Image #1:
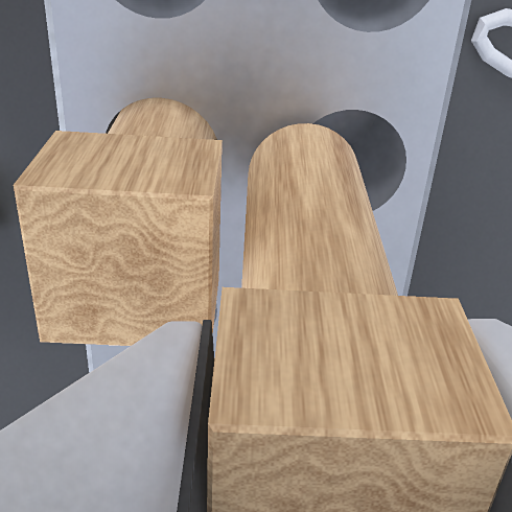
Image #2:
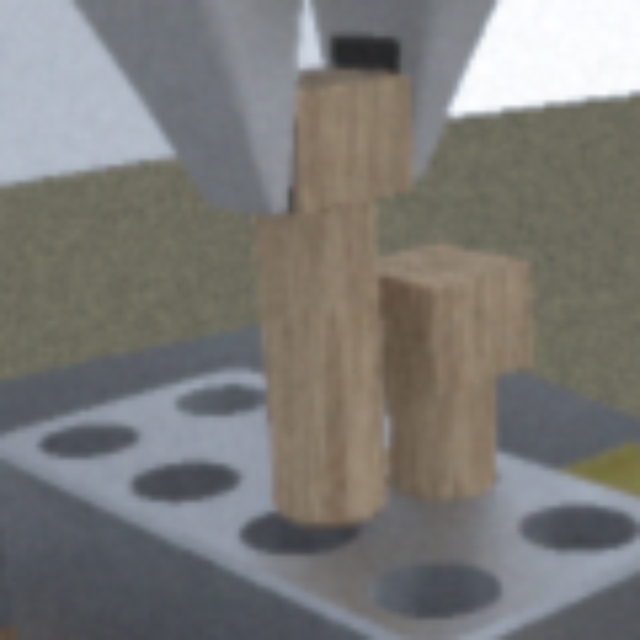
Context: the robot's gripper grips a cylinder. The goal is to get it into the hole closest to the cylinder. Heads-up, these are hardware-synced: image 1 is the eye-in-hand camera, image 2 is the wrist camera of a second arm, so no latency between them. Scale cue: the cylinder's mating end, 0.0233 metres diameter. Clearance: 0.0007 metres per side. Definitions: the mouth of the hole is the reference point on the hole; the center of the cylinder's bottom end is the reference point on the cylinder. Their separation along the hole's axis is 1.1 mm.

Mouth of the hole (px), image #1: (348, 166)
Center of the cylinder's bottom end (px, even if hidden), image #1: (302, 173)
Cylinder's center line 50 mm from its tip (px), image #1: (319, 310)
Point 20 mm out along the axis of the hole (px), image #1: (359, 208)
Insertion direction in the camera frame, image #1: [-0.01, -0.55, 0.83]
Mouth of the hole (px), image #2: (299, 530)
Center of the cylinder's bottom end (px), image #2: (330, 509)
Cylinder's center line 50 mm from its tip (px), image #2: (317, 271)
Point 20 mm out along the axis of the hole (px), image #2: (294, 436)
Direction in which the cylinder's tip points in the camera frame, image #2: [0.07, 0.93, 0.36]
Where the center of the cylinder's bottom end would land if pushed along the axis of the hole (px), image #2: (330, 515)
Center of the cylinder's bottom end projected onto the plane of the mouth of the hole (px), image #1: (302, 171)
